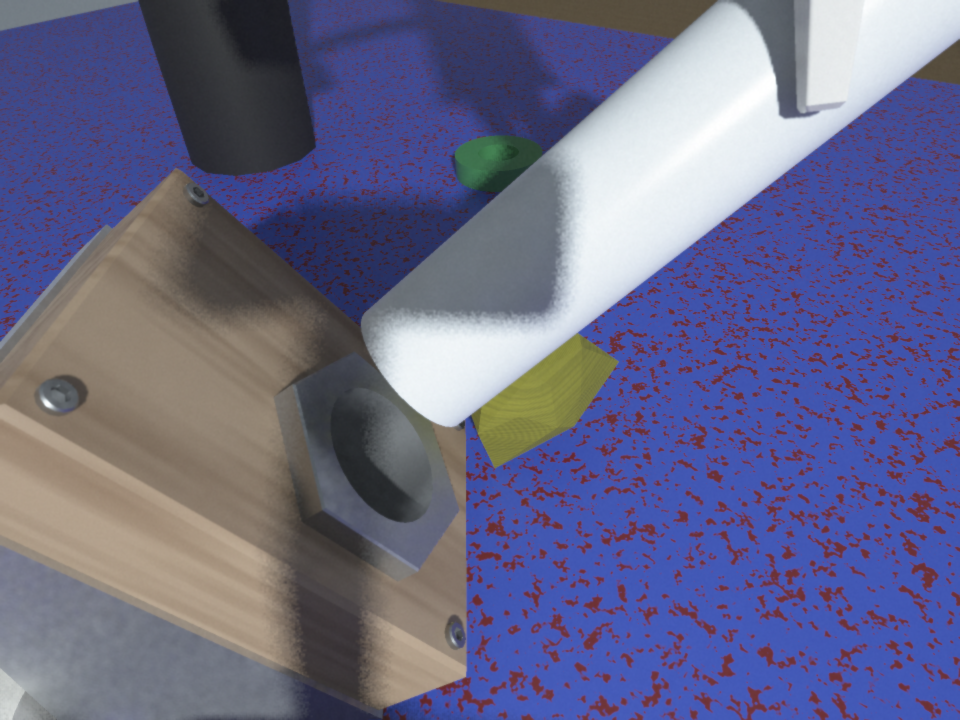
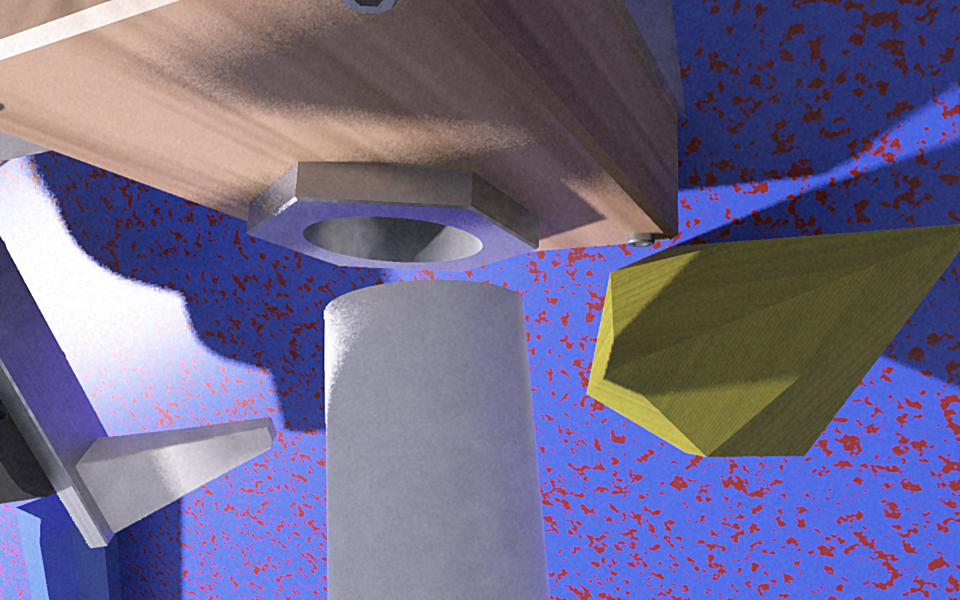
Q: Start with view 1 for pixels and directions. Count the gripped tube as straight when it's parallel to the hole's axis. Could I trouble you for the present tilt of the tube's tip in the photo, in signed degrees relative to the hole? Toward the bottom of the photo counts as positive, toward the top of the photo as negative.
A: +7°
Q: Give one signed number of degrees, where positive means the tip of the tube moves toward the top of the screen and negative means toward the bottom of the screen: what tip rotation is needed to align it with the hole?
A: 7
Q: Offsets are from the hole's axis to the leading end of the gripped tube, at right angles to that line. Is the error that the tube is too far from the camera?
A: Yes
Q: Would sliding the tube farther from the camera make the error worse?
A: Yes
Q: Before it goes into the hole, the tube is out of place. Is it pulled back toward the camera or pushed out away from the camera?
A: Pushed out
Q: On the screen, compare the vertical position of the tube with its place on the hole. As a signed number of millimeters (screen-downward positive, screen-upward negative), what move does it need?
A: +11.6 mm
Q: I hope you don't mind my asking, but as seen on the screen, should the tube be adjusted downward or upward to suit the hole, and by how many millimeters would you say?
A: Downward, 11.6 mm
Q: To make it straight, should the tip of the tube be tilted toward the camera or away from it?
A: The tip should be tilted 5° away from the camera.
